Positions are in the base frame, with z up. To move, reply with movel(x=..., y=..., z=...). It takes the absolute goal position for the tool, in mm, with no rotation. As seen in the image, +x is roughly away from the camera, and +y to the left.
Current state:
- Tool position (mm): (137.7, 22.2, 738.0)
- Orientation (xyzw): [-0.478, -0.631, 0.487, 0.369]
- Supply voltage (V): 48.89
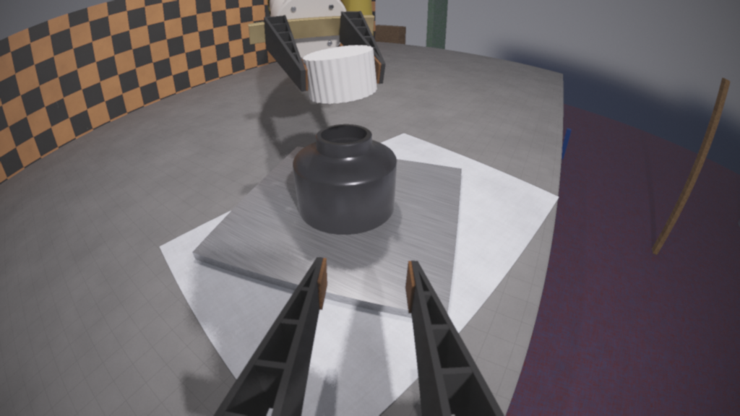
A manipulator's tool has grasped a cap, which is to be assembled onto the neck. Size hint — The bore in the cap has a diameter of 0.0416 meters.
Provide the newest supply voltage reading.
48.89 V
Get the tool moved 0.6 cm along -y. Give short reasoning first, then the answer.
Now at (137.7, 22.2, 738.0)
Move by (0.0, -6.0, 0.0)
x: 137.7 + 0.0 = 137.7
y: 22.2 - 6.0 = 16.2
z: 738.0 + 0.0 = 738.0
Final answer: movel(x=137.7, y=16.2, z=738.0)
